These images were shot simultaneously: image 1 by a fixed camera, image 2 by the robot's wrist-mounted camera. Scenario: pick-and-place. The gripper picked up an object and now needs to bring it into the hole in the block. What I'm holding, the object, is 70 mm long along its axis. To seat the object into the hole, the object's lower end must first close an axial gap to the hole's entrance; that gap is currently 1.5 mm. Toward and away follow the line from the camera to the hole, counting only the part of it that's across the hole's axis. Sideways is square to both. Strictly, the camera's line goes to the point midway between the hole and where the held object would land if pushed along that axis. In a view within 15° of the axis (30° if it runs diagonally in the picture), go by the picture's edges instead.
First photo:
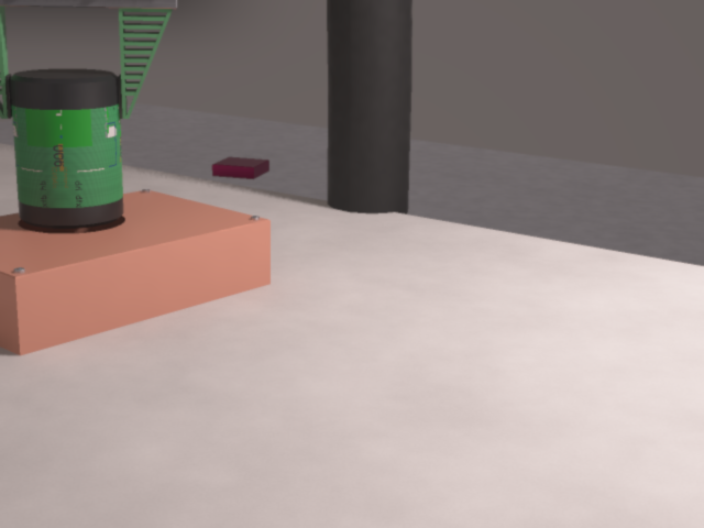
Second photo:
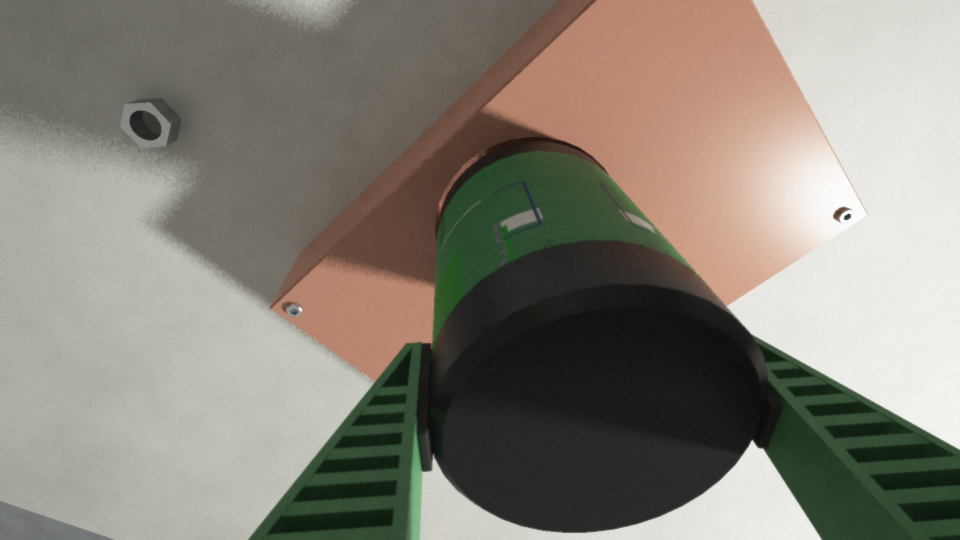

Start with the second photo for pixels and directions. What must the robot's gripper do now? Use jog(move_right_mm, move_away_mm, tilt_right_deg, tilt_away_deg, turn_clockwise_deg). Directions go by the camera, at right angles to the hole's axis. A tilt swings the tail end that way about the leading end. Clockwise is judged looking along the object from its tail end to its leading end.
jog(-0.2, 0.5, 0, 0, 0)
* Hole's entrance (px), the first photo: [72, 220]
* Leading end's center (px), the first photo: [72, 217]
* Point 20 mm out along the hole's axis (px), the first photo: [70, 181]
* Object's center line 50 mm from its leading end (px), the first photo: [66, 116]
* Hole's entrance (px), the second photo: [528, 229]
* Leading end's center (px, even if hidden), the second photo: [528, 229]
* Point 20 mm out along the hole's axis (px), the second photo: [540, 265]
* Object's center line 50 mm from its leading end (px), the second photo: [569, 347]
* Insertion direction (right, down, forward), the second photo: [-0.05, -0.48, 0.87]
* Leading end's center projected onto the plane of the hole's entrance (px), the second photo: [528, 227]
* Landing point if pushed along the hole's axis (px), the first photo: [72, 220]
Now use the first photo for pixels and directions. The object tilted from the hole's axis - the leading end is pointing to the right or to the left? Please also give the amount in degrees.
0 deg
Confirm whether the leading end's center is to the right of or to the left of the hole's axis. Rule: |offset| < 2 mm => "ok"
ok
